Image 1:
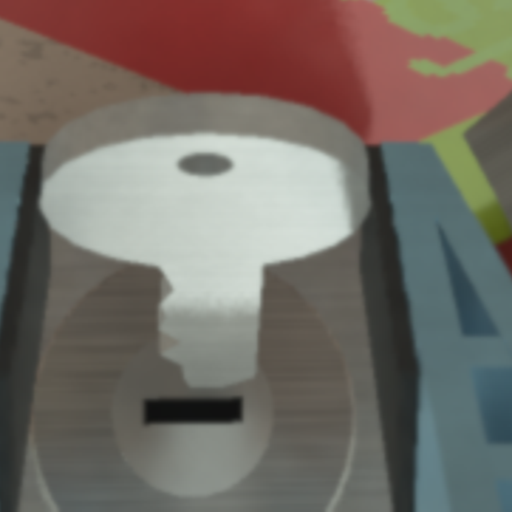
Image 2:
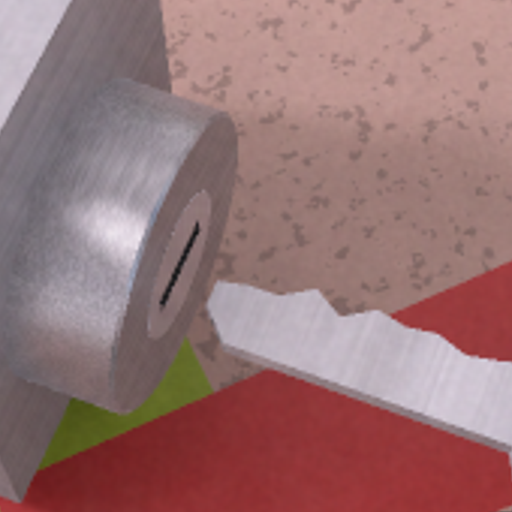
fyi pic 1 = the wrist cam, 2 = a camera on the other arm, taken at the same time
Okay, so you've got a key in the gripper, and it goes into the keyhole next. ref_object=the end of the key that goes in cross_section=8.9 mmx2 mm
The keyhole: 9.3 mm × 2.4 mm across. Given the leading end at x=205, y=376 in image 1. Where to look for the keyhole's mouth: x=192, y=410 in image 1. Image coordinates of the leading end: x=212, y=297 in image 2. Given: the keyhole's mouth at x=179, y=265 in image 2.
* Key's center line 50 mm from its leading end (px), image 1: x=205, y=141
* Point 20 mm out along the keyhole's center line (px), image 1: x=191, y=336
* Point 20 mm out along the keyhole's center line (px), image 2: x=378, y=334
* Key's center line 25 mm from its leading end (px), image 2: x=462, y=385
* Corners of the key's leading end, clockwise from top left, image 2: x=217, y=280, x=218, y=290, x=207, y=313, x=206, y=304
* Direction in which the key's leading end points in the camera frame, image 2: [-0.93, -0.32, 0.17]
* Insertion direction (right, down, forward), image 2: [-0.93, -0.32, 0.17]
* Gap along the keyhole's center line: 3.7 mm
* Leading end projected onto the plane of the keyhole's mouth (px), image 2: x=176, y=284
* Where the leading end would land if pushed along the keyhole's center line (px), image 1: x=205, y=389
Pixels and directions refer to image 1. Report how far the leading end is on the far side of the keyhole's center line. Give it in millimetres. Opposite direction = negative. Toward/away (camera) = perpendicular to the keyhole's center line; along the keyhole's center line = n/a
1.9
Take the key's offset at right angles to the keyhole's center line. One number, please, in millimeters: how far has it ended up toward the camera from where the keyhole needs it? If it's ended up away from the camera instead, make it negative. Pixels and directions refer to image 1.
-1.9 mm
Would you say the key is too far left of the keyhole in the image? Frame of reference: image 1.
No
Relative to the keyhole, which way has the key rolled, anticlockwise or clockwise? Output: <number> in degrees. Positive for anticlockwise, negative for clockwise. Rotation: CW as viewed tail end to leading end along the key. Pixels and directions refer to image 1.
-0.9
